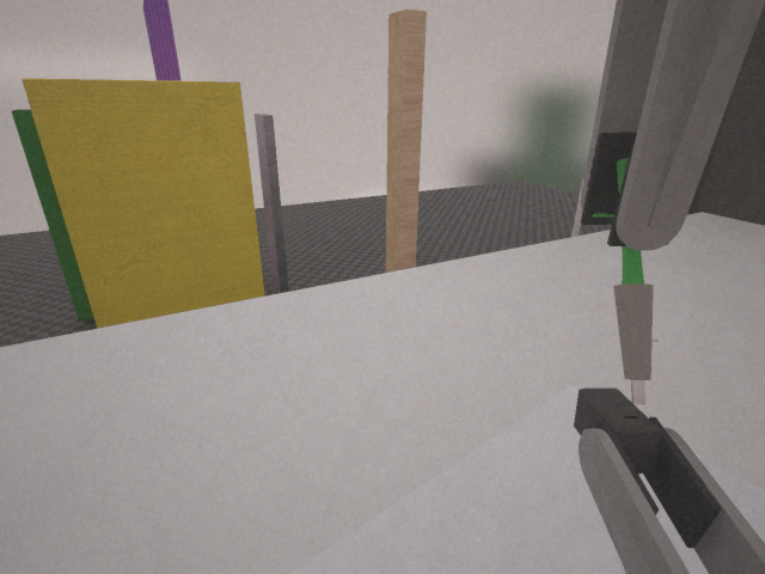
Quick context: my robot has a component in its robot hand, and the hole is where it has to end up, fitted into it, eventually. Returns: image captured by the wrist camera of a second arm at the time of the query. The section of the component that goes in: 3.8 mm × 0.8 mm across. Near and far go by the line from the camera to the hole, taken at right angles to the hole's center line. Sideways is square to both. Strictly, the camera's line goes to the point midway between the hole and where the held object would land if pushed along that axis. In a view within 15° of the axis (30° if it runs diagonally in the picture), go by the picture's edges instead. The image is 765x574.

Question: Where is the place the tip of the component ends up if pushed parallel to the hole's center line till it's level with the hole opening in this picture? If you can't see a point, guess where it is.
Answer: (636, 417)
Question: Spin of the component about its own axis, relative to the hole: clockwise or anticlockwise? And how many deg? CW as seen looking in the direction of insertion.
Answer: Unclear from this view: somewhere between 18 deg clockwise and 20 deg anticlockwise. A closer look or another angle would help.
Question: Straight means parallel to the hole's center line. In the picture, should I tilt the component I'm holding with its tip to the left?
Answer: Yes
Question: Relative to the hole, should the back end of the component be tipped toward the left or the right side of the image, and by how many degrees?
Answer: Toward the right side, 12 degrees
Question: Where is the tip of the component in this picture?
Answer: (638, 404)
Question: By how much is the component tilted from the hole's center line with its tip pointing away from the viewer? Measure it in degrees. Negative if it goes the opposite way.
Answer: -18
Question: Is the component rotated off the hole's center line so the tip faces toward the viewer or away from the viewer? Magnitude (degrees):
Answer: toward, 18 deg
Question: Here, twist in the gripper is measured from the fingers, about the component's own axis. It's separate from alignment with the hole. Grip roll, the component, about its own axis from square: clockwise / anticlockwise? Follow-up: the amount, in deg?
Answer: Can't tell exactly from this view: probably between 28 deg clockwise and 10 deg anticlockwise. I'd look again from closer, or from another side.
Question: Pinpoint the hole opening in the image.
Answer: (630, 417)
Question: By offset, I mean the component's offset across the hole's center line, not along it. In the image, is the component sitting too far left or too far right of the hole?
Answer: Right
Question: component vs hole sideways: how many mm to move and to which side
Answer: 1.4 mm, left
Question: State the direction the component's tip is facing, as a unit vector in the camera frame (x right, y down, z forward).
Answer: [0.00, 1.00, -0.09]
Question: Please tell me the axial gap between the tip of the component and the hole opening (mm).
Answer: 4.5 mm
